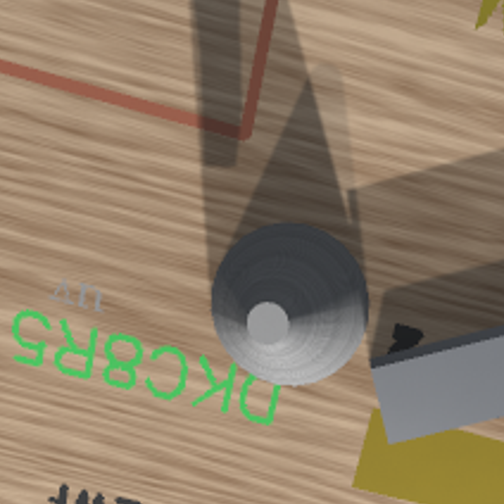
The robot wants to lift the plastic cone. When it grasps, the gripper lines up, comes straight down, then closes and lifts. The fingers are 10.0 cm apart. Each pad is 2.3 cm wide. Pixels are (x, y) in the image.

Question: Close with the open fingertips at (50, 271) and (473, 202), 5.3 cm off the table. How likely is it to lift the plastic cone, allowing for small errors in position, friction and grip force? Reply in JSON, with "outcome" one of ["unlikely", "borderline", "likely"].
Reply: {"outcome": "unlikely"}
